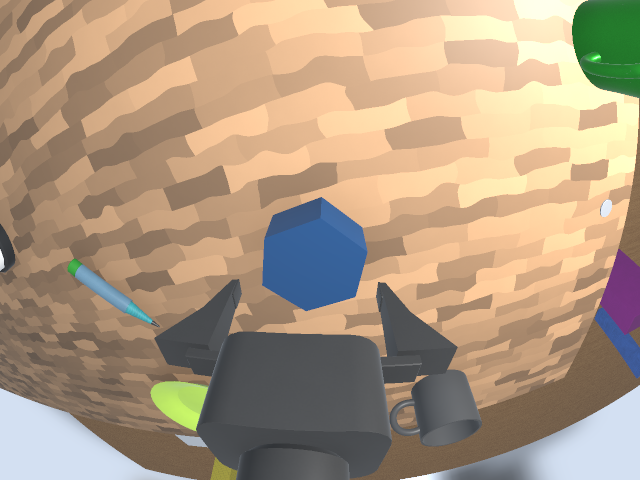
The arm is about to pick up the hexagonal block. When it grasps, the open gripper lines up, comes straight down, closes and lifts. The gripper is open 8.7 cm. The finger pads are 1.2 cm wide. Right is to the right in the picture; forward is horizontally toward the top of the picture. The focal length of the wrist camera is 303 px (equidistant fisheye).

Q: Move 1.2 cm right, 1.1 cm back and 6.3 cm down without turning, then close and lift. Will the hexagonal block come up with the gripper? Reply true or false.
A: false

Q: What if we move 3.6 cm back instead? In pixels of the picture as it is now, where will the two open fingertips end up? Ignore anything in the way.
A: (248, 325) and (371, 328)

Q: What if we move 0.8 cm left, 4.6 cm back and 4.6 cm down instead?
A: (252, 294) and (354, 297)

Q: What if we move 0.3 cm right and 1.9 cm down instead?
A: (251, 269) and (377, 271)

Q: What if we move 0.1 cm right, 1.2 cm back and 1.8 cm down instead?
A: (250, 284) and (373, 286)
